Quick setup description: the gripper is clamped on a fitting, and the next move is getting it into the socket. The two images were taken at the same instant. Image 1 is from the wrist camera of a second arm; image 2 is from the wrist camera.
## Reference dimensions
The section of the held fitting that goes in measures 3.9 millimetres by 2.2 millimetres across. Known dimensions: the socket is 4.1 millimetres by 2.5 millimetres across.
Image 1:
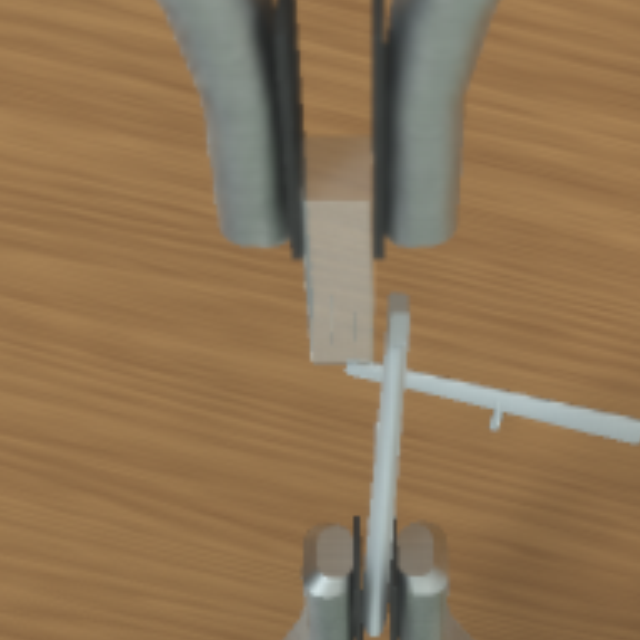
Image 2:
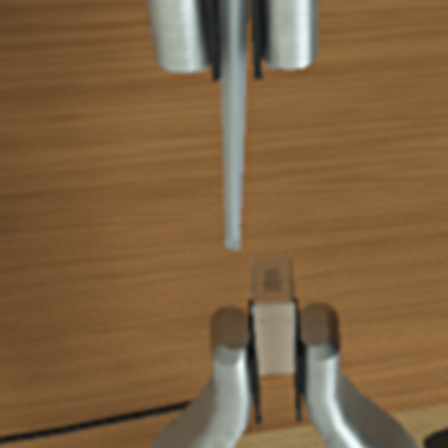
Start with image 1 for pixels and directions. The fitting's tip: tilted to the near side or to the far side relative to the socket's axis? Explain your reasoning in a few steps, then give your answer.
Tip at [400, 303]
50 mm back along its center line: [378, 558]
If it were straight, that would be at [397, 537]
The difference has a component of 21.5 px to the near side
At about 7.14 px/mm, that's 21.5 / 7.14 = 3.0 mm
Its back end leans asin(3.0 / 50) = 3° that way, so its tip points to the far side
Final answer: Far side
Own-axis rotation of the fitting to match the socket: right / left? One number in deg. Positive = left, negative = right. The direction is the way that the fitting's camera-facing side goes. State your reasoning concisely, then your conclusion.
Across its tip, its midline runs from [391, 303] to [408, 303]
Matched to the socket, that would run from [391, 302] to [408, 303]
So it's rolled about 1° right
Final answer: 1
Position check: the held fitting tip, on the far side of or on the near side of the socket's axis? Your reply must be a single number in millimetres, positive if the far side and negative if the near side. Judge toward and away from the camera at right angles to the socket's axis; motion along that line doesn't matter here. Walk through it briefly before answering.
Image 1: tip at [400, 303], socket at [343, 332]
Image 2: tip at [232, 240], socket at [272, 279]
Let g be the gap along the axis, d the offset away from image 1's camera, and s the offset to the right in image 1
s ≈ 5.7 mm
In image 1 it looks -2.7 mm out along the axis: 0.59 g - 0.81 d + 0.03 s = -2.7
In image 2 it looks 6.0 mm out along the axis: 0.48 g + 0.88 d + 0.01 s = 6.0
Solving: g = 2.5 mm, d = 5.4 mm
Final answer: 5.4
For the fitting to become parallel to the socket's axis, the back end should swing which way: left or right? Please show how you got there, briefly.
Tip at [400, 303]
50 mm back along its center line: [378, 558]
If it were straight, that would be at [397, 537]
The difference has a component of 19.5 px left
At about 7.76 px/mm, that's 19.5 / 7.76 = 2.5 mm
Its back end leans asin(2.5 / 50) = 3° that way, so its tip points right
Final answer: Right
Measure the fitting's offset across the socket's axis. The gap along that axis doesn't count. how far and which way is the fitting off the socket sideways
5.7 mm right
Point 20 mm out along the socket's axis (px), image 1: [347, 440]
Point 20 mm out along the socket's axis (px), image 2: [268, 207]
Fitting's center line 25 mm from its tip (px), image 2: [233, 152]
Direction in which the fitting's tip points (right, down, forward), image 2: [-0.02, 0.62, 0.79]
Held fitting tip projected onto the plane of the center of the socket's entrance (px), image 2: [233, 249]
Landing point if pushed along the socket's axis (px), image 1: [400, 288]
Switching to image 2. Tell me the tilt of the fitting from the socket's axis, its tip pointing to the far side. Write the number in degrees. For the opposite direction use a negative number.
4
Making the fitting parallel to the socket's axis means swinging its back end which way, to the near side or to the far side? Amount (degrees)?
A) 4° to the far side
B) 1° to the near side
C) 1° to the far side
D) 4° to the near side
A
